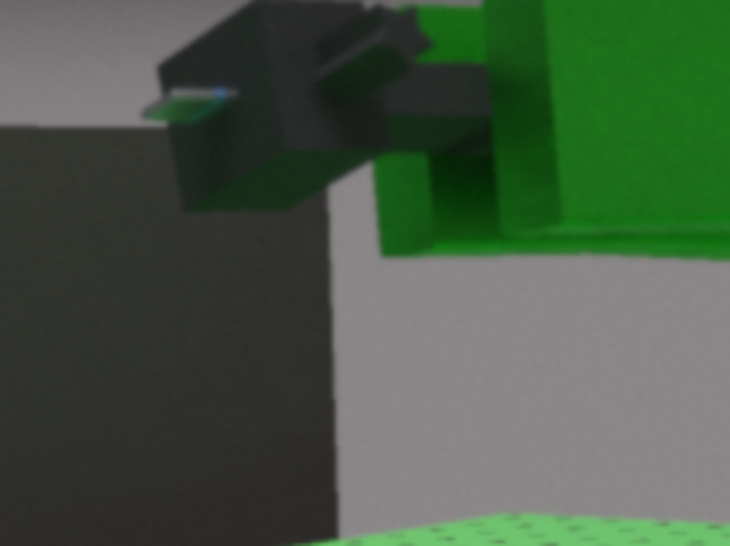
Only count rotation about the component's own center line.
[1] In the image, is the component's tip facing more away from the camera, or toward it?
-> Toward
